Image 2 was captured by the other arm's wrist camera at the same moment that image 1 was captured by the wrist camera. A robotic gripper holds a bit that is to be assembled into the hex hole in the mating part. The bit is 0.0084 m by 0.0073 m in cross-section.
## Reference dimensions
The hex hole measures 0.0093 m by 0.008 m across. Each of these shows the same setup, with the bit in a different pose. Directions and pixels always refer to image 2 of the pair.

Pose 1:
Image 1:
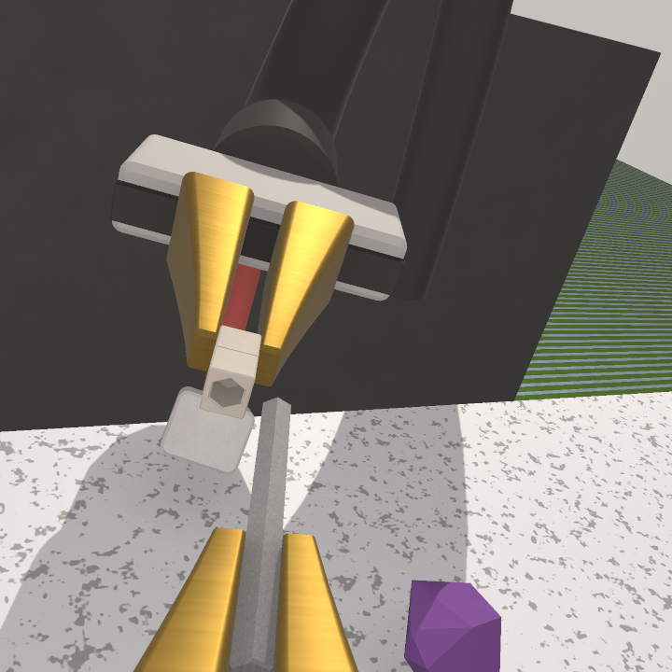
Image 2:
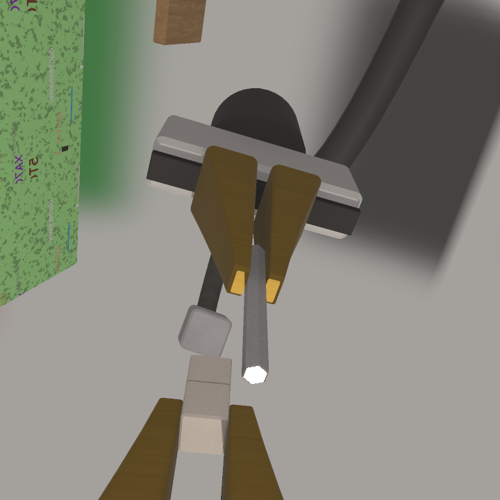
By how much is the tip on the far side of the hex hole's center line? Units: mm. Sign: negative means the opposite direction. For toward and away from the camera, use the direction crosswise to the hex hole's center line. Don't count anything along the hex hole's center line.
+0.4
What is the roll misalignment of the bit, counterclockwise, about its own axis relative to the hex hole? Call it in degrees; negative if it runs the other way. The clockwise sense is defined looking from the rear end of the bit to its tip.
+10
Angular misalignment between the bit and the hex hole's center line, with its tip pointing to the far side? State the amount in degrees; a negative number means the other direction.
0
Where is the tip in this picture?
(255, 375)
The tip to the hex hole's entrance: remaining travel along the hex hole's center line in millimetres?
0.8 mm

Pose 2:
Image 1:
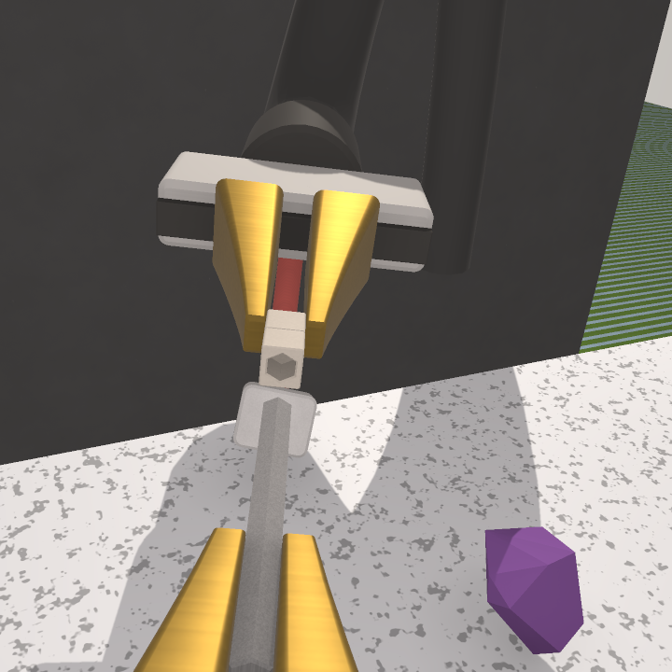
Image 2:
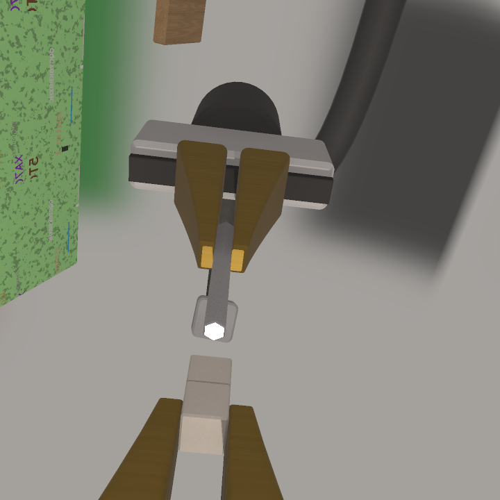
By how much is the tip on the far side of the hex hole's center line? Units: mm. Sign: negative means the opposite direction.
0.0
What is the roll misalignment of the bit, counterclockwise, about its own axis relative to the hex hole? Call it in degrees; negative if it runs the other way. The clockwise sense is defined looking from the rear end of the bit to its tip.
0
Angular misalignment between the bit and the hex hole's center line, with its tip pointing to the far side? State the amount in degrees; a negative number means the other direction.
0
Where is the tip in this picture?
(214, 331)
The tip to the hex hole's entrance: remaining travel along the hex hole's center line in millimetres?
20.9 mm

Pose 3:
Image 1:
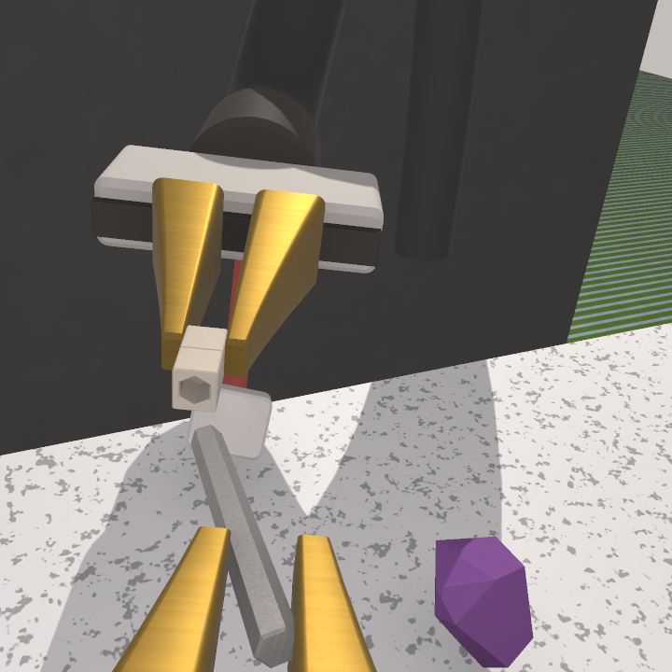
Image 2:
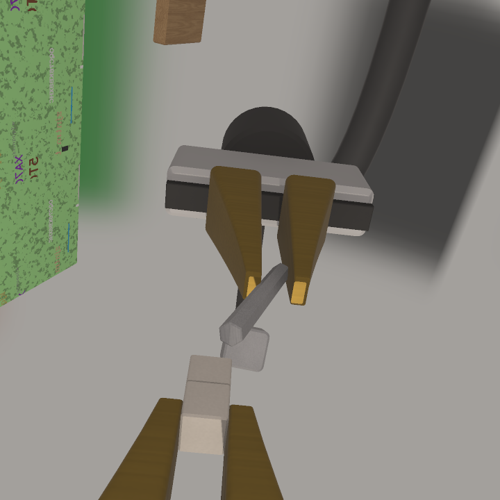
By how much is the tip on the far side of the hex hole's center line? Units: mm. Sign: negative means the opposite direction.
-5.9
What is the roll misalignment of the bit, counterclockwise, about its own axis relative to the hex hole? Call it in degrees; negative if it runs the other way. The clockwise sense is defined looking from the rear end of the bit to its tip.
-14
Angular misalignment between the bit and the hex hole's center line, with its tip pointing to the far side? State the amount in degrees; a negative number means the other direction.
-13
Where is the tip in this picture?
(230, 334)
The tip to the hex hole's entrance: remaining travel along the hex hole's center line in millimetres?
11.8 mm
